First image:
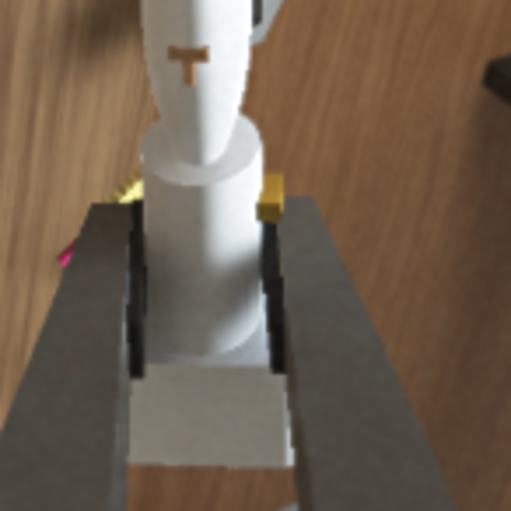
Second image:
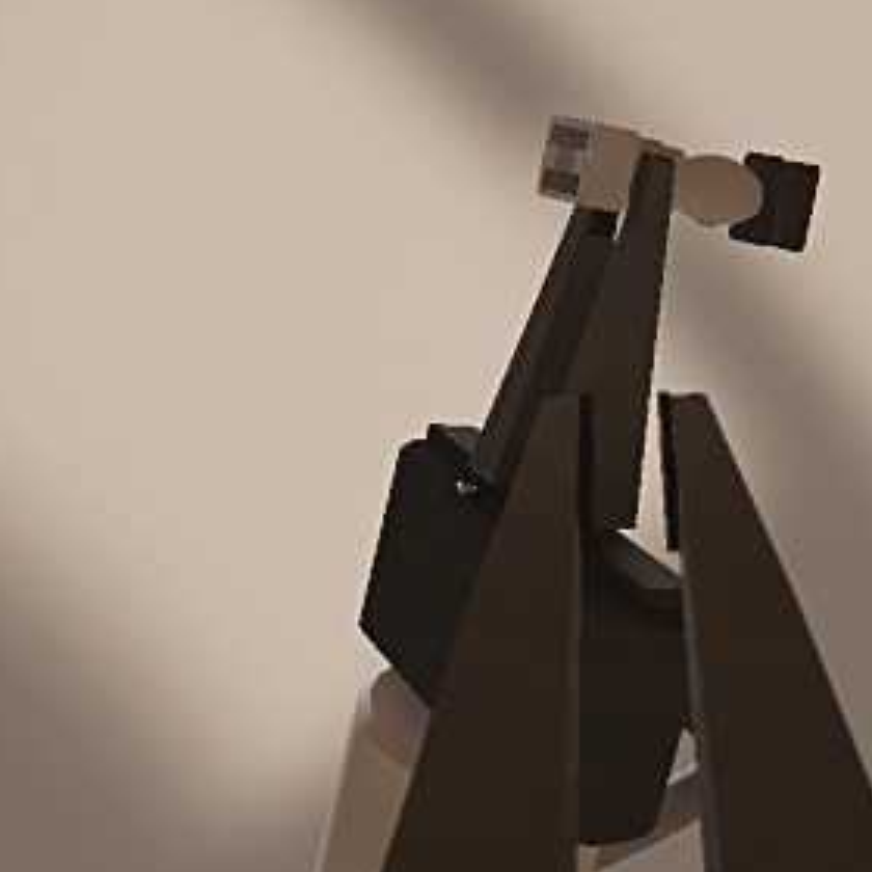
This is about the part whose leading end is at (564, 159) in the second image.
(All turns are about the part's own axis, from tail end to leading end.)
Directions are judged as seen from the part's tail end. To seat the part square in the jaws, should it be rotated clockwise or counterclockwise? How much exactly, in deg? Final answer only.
5° counterclockwise
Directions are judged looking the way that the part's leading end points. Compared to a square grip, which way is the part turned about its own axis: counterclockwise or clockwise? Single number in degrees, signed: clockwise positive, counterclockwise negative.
5
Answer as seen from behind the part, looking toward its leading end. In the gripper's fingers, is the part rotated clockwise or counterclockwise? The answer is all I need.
clockwise
